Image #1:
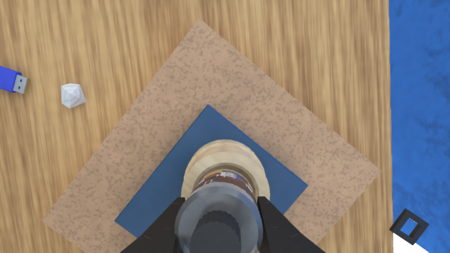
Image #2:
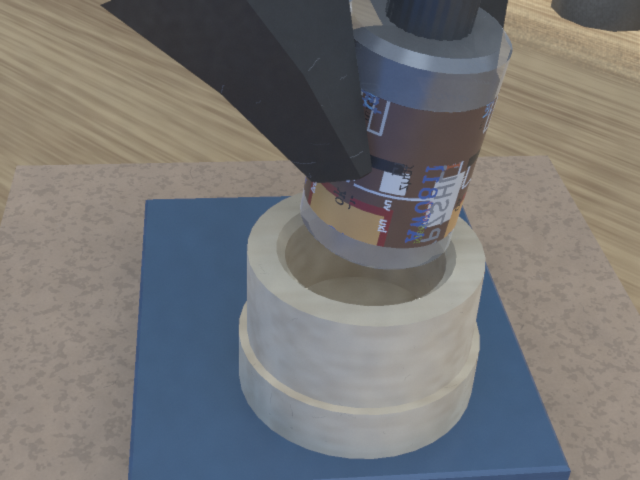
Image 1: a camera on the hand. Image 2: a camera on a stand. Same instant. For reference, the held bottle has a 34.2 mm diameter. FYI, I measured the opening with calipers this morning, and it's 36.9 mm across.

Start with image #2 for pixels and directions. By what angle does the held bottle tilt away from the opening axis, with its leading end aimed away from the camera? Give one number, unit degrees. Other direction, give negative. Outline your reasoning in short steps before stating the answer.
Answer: If it were straight, the held bottle would be seen about 55° from end-on
It's seen about 54° from end-on
Its tail end leans 55 - 54 = 1° closer to the camera, so its leading end points farther from the camera
Answer: 1

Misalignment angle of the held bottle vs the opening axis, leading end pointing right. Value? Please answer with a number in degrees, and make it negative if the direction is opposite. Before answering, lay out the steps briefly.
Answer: Leading end at [374, 225]
50 mm back along its center line: [428, 20]
If it were straight, that would be at [393, 13]
The difference has a component of 34.9 px right
At about 5.21 px/mm, that's 34.9 / 5.21 = 6.7 mm
Its tail end leans asin(6.7 / 50) = 8° that way, so its leading end points left
Answer: -8
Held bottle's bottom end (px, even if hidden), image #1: [224, 198]
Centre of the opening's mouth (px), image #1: [225, 195]
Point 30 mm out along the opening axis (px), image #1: [226, 218]
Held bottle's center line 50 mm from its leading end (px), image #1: [217, 232]
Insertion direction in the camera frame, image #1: [-0.02, -0.09, 1.00]
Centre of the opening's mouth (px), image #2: [366, 248]
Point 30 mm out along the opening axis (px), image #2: [376, 132]
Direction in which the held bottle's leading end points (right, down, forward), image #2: [-0.17, 0.78, 0.61]
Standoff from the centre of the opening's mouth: 6.5 mm
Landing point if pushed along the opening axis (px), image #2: [371, 248]
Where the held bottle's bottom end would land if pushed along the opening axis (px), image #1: [224, 194]

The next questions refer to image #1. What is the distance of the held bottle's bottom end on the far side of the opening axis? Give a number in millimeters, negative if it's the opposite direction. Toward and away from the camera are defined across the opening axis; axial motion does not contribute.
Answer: -1.0
